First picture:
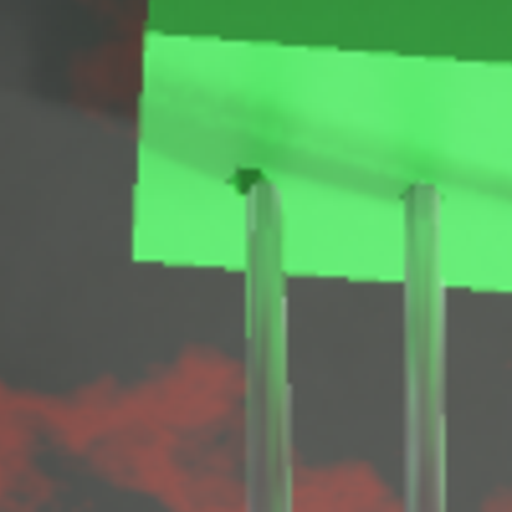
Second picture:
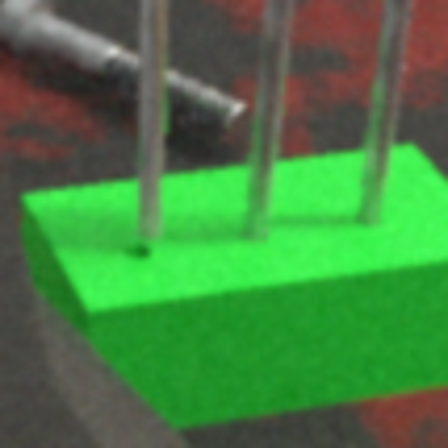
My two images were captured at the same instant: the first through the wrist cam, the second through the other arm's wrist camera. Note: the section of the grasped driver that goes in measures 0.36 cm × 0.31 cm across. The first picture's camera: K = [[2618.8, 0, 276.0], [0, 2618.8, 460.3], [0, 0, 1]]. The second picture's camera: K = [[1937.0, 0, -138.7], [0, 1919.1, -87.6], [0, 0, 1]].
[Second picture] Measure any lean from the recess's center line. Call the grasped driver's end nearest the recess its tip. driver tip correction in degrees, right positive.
-3
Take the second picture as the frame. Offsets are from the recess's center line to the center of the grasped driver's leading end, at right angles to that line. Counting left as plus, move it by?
1.3 mm
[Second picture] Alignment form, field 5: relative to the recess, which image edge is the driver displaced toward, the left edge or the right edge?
Right edge
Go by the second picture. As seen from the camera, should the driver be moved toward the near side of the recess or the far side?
near
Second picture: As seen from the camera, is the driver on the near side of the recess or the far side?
far
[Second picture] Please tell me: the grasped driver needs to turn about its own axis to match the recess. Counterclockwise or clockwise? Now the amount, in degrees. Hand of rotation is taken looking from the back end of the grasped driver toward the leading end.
Can't tell exactly from this view: probably between 36 deg clockwise and 5 deg counterclockwise. A closer look or another angle would help.
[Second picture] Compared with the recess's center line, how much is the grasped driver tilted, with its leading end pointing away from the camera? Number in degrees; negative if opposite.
-11
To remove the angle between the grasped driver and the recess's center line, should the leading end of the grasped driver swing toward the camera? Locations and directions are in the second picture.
No
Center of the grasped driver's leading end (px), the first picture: [264, 195]
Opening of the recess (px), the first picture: [248, 183]
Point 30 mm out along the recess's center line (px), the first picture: [236, 388]
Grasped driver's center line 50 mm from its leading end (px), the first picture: [269, 479]
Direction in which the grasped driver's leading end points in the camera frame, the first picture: [-0.01, -0.56, 0.83]
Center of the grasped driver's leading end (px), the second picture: [148, 235]
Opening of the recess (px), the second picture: [137, 251]
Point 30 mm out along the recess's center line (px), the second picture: [152, 64]
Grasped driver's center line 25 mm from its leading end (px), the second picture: [152, 66]
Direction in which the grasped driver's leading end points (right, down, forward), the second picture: [0.01, 0.97, 0.23]
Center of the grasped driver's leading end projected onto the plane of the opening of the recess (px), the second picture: [147, 248]
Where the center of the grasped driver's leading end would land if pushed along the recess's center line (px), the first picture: [265, 181]
